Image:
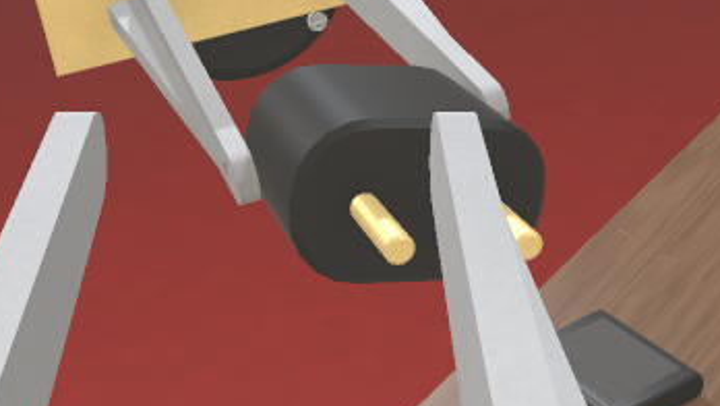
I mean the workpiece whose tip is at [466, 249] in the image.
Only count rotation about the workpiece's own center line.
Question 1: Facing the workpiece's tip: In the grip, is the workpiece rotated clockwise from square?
yes
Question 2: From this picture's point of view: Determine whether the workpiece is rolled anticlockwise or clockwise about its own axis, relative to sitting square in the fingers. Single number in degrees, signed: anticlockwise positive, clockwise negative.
-15
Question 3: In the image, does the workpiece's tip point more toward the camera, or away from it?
toward
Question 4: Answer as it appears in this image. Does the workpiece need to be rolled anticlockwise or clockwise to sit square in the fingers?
anticlockwise
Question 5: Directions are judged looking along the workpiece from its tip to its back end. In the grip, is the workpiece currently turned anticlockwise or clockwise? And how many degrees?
clockwise, 15°
